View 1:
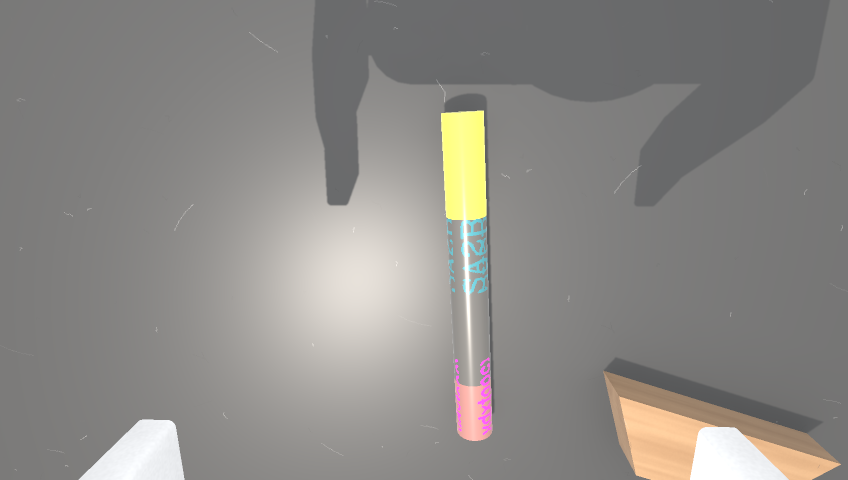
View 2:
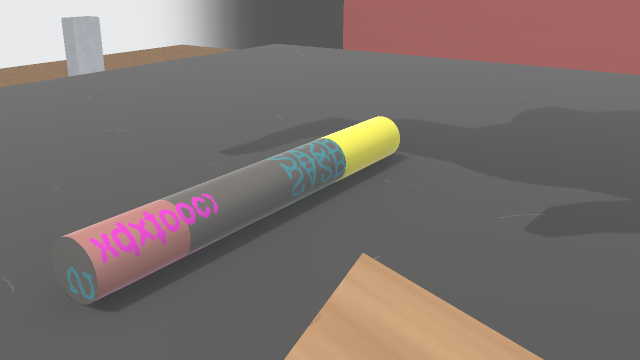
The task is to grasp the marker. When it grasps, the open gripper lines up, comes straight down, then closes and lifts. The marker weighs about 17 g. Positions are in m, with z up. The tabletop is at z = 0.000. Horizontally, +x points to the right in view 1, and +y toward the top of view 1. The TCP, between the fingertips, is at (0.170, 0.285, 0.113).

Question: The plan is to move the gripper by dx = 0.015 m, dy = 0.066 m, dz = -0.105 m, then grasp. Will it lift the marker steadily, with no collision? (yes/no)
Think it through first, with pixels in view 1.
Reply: Open fingertips: (333, 124) and (618, 124)
Their height above the table: 0.008 m
Way in: clear.
The fingers overlap it by 0.009 m from their tips.
Width at the pads: 0.016 m
Once gripped, the pads press on it head-on.
Weight: about 17 g
Center of mass: (469, 284), 0.063 m horizontally from the middle of where it's gripped
The pads can hold that.
Answer: yes
